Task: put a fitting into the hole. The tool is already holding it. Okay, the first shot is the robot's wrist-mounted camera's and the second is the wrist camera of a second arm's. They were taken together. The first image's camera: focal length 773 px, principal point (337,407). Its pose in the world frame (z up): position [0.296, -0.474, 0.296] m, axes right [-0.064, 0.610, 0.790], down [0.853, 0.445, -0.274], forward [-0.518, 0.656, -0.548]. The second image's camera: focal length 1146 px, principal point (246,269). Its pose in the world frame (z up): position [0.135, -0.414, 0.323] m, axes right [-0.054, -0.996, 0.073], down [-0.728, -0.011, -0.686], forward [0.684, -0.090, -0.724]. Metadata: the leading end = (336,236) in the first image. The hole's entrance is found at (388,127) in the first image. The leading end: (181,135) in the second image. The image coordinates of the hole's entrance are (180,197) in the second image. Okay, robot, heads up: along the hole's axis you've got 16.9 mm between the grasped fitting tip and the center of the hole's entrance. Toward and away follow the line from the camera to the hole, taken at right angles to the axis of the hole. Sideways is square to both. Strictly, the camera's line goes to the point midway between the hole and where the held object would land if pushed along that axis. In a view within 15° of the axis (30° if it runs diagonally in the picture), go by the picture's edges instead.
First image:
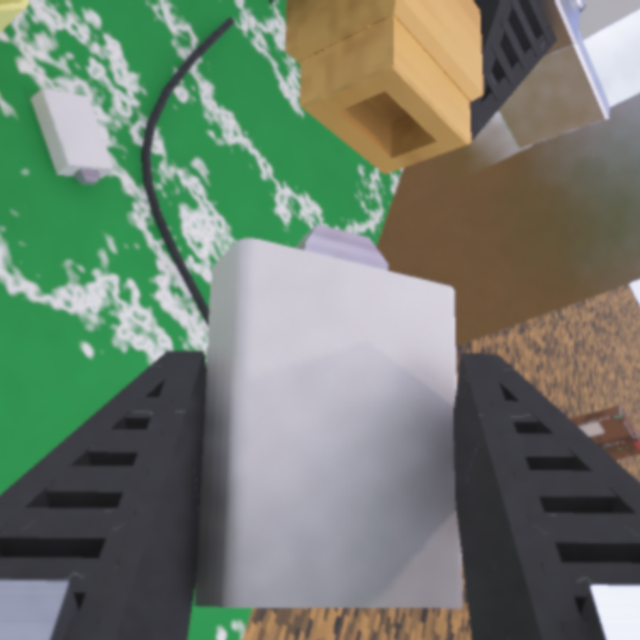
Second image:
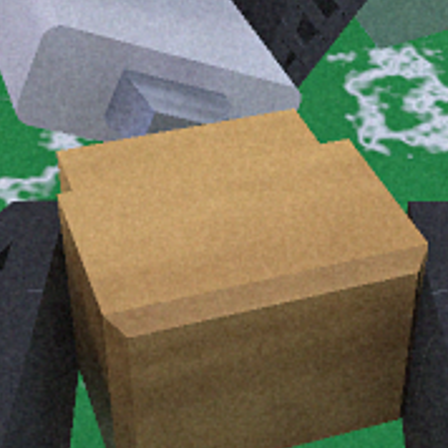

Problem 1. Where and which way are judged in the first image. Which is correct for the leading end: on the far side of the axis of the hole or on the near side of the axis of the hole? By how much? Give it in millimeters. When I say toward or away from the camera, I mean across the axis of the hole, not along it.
Near side, 1 mm
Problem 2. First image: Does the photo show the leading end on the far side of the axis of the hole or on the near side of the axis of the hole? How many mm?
Near side, 1 mm
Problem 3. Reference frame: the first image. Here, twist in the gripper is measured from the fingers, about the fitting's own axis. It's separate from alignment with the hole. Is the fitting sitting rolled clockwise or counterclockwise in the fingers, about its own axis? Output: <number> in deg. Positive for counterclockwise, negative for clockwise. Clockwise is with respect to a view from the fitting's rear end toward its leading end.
-28
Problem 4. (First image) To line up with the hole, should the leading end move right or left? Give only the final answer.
Right
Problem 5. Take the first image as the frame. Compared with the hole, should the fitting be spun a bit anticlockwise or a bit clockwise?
clockwise
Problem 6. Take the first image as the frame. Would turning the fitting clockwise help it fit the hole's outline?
Yes.
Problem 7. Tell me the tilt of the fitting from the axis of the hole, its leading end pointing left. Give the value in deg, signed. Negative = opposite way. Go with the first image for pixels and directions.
0
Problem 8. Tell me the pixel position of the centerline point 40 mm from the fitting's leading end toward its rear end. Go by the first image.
(333,550)
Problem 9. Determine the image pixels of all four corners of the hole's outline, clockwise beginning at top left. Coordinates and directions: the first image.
(336,112), (385,91), (437,141), (391,158)
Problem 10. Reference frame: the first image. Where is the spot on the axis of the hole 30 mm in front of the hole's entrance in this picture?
(390,336)
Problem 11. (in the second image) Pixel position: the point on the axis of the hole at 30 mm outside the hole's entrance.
(99,41)
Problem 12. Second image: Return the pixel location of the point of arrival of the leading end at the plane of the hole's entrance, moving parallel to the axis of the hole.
(234,230)
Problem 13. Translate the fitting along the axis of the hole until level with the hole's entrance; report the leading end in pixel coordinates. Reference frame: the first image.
(337,121)
